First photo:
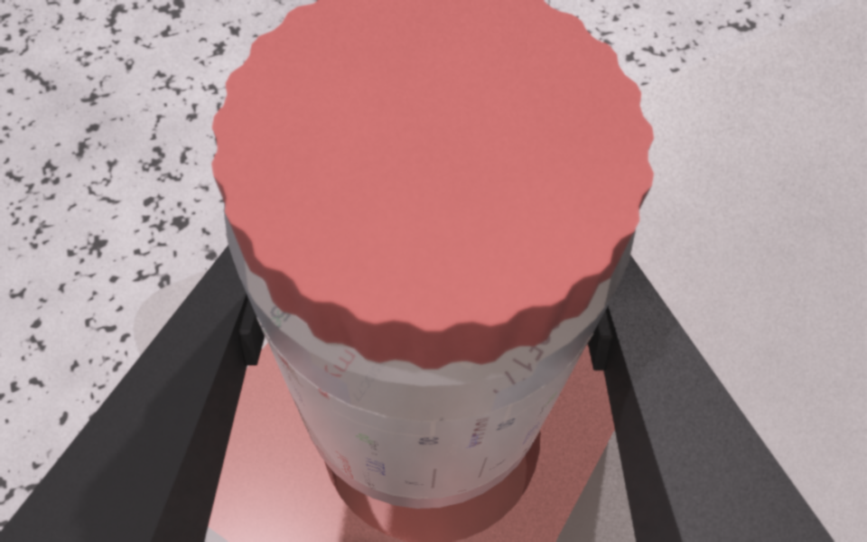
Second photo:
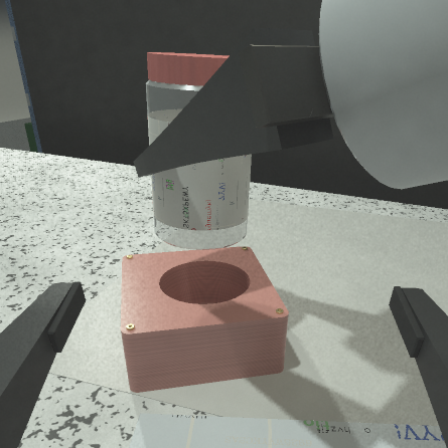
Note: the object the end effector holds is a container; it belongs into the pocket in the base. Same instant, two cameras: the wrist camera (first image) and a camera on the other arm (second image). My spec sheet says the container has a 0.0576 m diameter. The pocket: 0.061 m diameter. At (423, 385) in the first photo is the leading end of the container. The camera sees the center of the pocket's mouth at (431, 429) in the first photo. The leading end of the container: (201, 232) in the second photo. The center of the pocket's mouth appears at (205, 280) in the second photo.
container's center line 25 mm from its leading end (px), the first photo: (424, 345)
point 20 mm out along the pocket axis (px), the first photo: (431, 406)
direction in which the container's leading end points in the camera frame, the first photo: [-0.03, 0.46, 0.89]
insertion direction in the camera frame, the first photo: [-0.01, 0.48, 0.88]
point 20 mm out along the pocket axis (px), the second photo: (204, 253)
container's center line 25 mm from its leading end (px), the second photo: (201, 193)
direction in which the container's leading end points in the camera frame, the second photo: [-0.05, 0.86, 0.51]
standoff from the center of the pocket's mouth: 35.1 mm
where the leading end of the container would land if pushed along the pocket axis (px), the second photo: (202, 281)
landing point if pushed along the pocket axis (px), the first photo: (424, 428)

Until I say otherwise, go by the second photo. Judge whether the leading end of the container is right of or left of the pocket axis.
left

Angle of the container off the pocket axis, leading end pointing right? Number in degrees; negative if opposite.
-2

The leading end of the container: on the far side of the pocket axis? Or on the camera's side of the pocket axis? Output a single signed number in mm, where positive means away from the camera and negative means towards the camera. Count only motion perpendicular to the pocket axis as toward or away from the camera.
-1.2

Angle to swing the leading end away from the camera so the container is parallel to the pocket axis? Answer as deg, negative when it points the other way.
0
